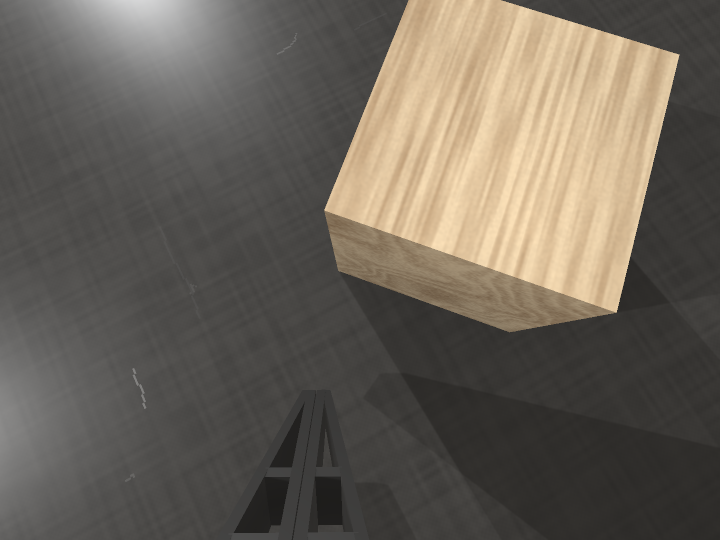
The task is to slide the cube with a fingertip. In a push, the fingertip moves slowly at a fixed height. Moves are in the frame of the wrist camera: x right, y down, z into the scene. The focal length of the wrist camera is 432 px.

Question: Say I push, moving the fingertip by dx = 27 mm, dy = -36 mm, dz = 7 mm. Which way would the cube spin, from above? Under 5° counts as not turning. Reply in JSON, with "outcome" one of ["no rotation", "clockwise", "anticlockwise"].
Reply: {"outcome": "no rotation"}

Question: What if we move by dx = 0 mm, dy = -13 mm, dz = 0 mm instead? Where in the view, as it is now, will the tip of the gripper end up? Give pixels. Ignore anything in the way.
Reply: (317, 346)
